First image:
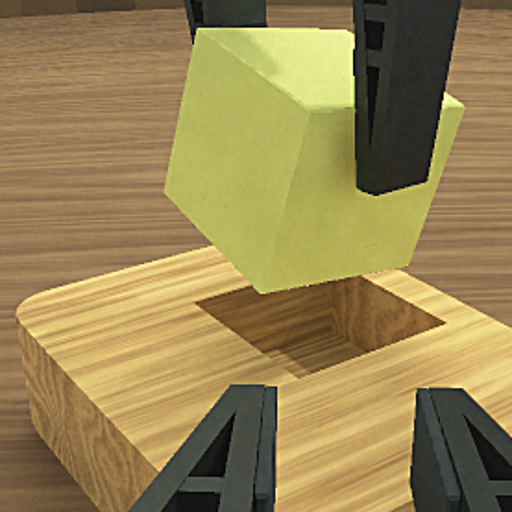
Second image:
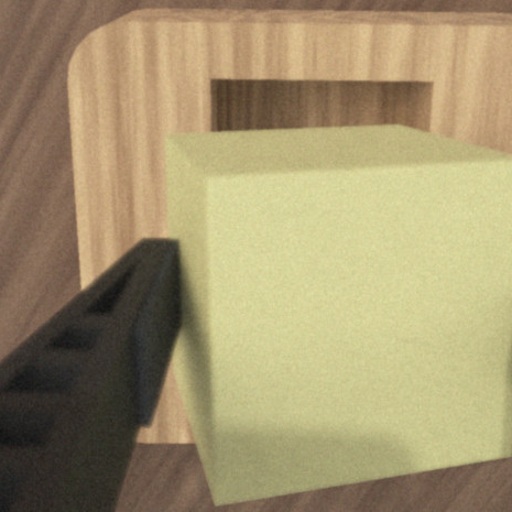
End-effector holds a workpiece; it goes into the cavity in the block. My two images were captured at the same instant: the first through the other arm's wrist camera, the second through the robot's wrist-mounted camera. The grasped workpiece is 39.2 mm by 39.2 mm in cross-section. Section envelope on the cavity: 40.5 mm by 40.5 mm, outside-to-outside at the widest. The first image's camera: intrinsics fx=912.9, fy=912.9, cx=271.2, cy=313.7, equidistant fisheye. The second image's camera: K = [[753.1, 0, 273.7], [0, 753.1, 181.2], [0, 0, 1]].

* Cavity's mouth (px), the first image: (318,312)
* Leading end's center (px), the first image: (284,230)
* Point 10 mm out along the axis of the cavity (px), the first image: (319,271)
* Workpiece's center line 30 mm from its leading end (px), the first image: (320,104)
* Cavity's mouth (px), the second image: (318,186)
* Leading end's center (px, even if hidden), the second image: (286,245)
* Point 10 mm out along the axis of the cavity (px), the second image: (322,203)
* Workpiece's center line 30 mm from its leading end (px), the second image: (349,306)
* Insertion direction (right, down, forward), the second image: [-0.02, -0.30, 0.95]
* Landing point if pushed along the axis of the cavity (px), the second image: (283,208)
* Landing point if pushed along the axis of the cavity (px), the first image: (284,306)

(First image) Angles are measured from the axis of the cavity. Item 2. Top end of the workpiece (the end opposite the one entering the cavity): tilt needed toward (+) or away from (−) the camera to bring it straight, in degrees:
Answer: -7°

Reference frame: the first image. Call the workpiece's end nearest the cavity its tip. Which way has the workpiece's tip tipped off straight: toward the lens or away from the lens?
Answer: Away from the lens, by 7°.

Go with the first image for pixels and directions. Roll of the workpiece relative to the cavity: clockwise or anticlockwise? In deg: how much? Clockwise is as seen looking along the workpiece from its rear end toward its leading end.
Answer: 0°

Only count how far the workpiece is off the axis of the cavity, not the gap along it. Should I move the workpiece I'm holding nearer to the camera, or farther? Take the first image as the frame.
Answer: I should move it nearer.

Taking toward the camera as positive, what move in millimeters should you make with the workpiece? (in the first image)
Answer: 3 mm

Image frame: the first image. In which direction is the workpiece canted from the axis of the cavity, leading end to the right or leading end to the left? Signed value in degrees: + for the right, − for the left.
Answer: -14

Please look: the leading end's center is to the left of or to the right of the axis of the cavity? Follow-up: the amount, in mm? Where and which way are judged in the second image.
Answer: Left, 7 mm
